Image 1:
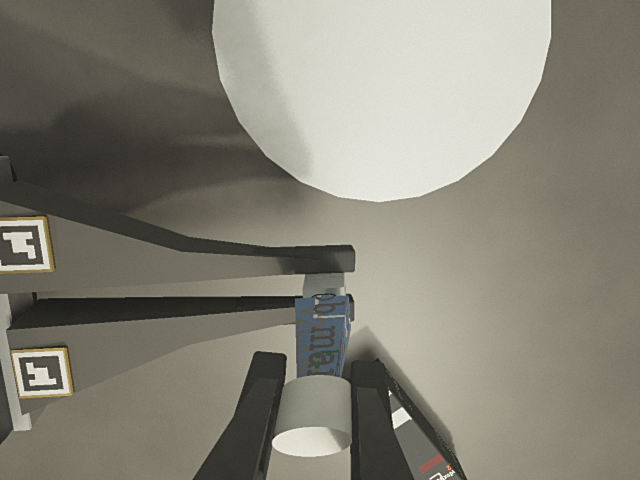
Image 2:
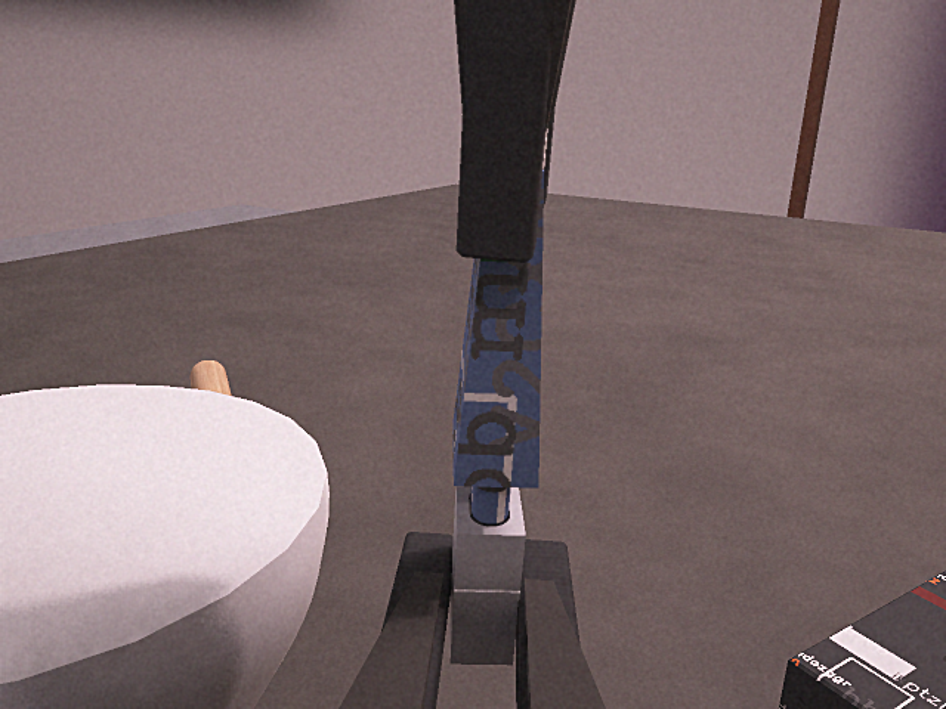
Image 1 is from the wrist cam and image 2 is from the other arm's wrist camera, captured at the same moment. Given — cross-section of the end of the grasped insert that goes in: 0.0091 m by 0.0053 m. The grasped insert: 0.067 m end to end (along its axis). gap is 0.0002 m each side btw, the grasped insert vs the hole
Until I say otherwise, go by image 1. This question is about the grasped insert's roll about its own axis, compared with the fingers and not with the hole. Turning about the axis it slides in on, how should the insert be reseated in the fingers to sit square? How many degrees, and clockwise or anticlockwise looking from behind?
10 degrees clockwise
